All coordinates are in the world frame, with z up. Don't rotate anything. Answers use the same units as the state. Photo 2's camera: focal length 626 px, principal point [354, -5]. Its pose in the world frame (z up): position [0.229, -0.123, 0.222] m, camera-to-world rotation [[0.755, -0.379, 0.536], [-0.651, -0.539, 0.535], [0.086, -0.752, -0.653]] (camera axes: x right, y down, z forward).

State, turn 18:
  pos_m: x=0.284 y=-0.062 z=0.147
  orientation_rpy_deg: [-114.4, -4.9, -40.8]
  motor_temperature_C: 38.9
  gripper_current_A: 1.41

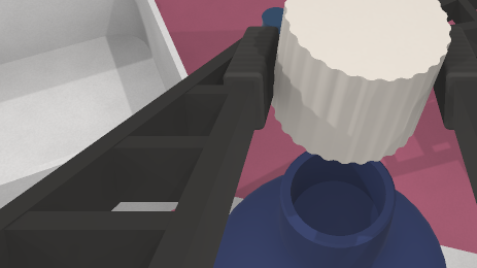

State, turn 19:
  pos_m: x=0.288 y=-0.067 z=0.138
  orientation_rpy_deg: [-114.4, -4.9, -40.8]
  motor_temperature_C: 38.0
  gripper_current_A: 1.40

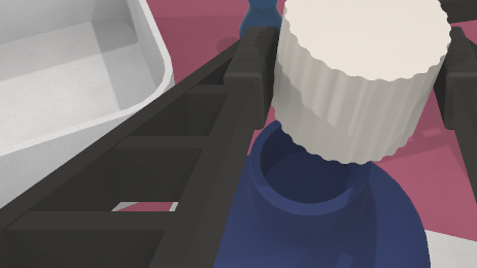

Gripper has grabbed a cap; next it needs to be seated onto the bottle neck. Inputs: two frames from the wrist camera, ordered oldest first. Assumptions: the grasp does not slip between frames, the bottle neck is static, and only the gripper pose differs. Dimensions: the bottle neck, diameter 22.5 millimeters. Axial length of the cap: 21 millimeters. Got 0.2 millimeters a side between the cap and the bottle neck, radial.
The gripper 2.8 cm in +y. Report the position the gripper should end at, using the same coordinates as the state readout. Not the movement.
x=0.288 y=-0.039 z=0.138

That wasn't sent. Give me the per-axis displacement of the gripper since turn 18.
x=0.004 y=-0.005 z=-0.009

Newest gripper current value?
1.40 A

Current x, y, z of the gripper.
x=0.288 y=-0.067 z=0.138
